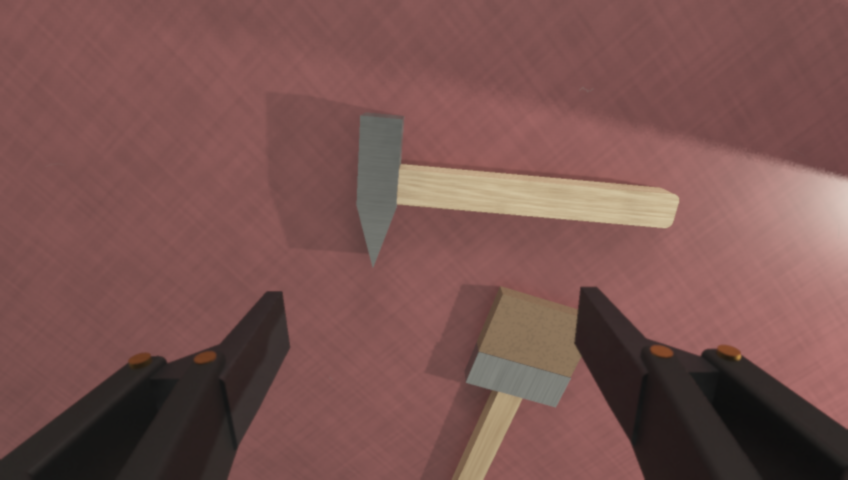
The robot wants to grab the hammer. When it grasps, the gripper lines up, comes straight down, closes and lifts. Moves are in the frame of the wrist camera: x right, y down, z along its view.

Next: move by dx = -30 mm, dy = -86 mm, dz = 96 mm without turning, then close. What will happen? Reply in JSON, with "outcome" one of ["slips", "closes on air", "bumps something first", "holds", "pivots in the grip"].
{"outcome": "closes on air"}

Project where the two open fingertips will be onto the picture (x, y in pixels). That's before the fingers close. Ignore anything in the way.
(285, 126) and (459, 123)

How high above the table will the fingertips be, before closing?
27 mm
